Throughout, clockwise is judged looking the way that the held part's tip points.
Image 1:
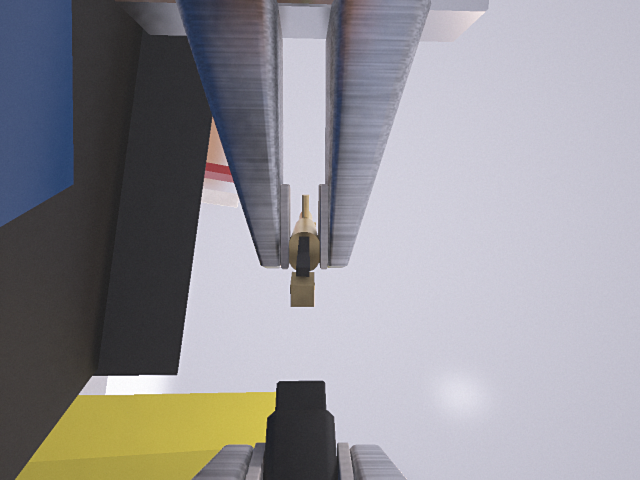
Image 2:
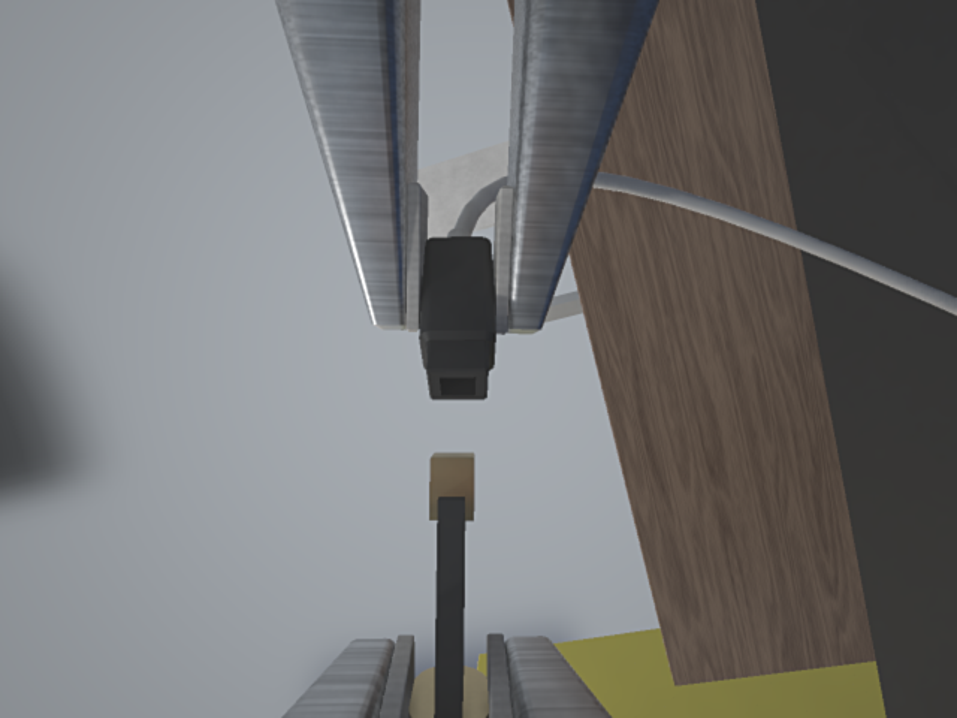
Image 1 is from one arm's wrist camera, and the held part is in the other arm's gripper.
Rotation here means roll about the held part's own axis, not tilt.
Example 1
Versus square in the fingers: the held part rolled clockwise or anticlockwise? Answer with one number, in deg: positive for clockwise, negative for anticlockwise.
0
